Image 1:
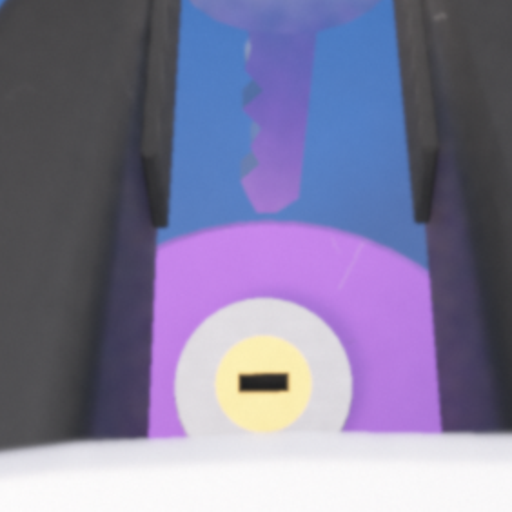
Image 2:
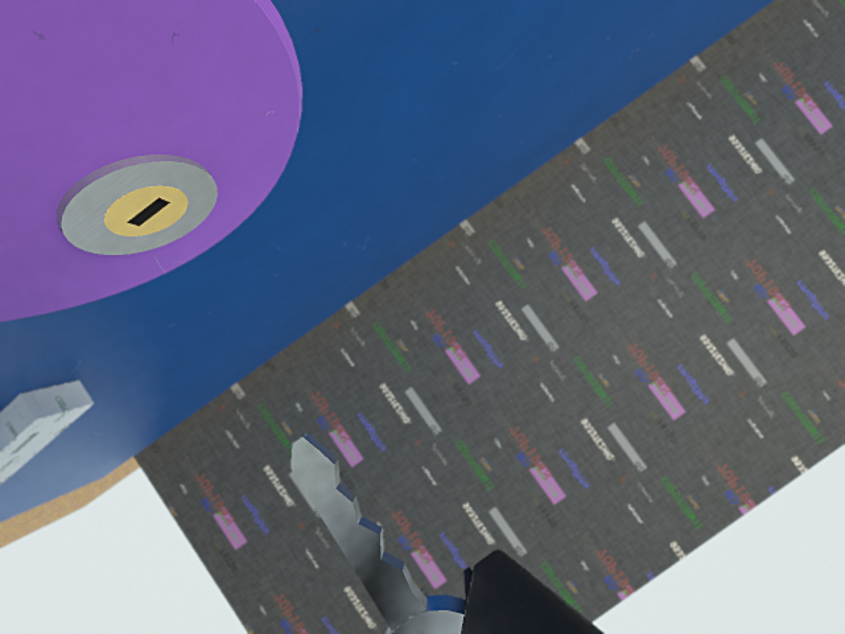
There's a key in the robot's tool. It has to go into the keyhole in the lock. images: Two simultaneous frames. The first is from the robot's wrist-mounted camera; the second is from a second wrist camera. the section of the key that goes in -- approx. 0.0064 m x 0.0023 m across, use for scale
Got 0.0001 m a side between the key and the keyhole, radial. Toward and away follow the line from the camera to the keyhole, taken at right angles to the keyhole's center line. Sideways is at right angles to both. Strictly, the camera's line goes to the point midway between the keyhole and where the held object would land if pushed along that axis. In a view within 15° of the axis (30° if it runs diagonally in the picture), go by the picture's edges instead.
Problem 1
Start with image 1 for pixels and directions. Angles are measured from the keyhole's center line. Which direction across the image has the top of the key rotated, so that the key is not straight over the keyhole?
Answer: Right
